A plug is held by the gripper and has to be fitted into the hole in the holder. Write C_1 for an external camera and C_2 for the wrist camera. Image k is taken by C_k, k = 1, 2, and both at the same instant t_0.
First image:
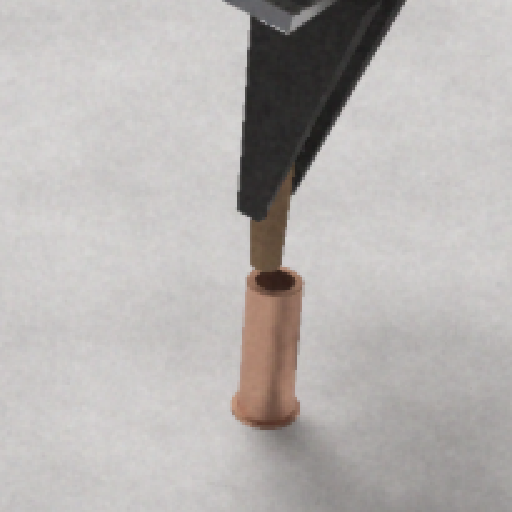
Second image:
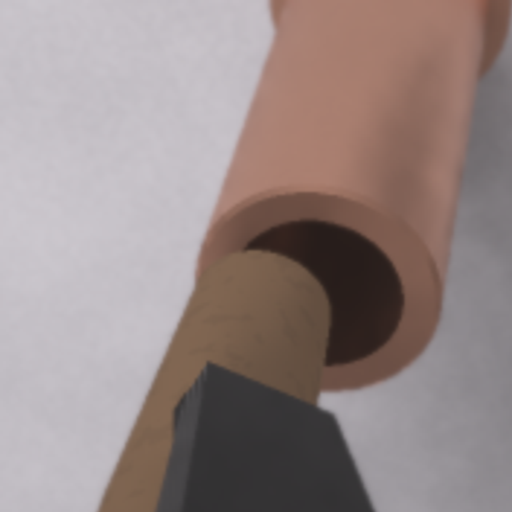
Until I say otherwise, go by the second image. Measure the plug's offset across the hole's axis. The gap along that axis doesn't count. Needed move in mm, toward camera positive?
-0.9 mm
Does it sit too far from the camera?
No.
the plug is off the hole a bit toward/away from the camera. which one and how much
toward, 0.9 mm
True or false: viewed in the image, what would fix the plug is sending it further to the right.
True
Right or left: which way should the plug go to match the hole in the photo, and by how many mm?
Right, 3.3 mm
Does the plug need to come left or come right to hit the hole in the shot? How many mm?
Right, 3.3 mm
